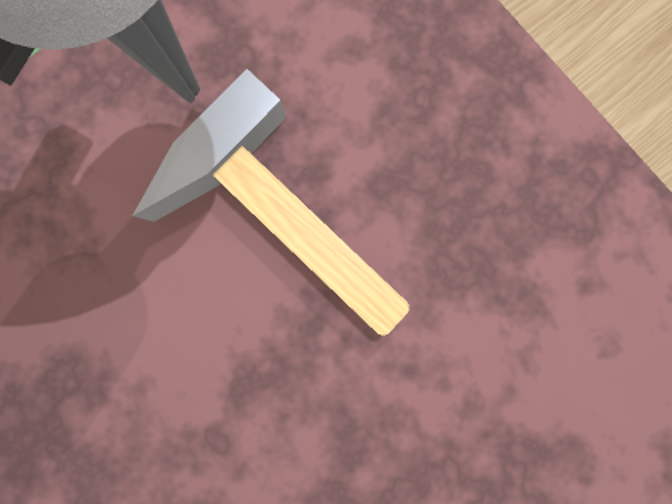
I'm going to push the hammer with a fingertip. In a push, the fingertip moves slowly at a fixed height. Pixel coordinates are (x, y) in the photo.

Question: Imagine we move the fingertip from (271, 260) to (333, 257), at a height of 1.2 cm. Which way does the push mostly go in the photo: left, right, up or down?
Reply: right

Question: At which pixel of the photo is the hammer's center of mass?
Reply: (226, 151)

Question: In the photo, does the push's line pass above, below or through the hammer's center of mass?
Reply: Below it

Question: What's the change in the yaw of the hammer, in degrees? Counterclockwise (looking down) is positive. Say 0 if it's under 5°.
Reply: 11
